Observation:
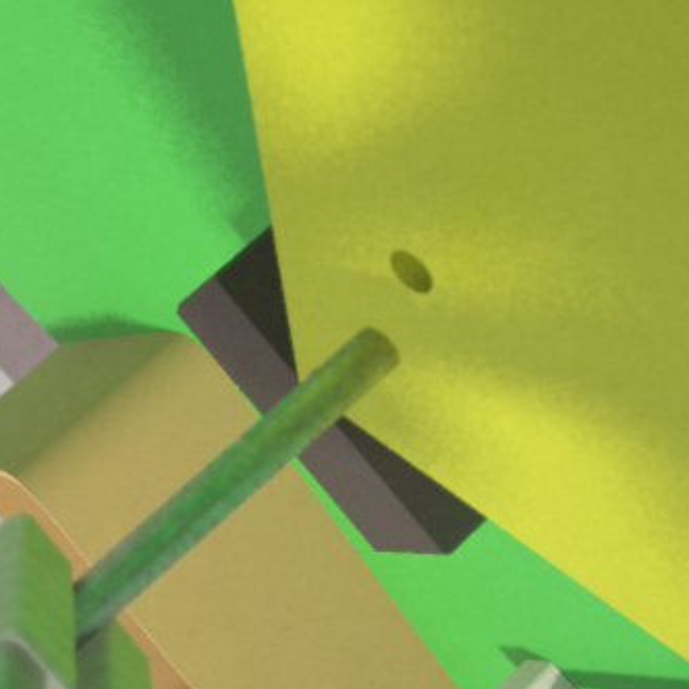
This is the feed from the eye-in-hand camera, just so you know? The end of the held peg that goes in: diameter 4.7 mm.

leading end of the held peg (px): x=380, y=346
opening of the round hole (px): x=411, y=272
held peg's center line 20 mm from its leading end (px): x=224, y=485
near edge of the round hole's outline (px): x=421, y=262
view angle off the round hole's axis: 61°
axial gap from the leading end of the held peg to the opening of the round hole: 6.5 mm
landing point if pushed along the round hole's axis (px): x=428, y=303
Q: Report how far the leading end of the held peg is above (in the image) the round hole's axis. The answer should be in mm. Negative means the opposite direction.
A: -3.3
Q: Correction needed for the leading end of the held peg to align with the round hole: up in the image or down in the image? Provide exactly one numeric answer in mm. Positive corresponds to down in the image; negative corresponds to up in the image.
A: -3.3
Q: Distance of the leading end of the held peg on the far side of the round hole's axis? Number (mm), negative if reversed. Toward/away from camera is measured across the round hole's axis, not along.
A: 1.6
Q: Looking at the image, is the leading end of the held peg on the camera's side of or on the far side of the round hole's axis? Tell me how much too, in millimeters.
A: 1.6 mm to the far side
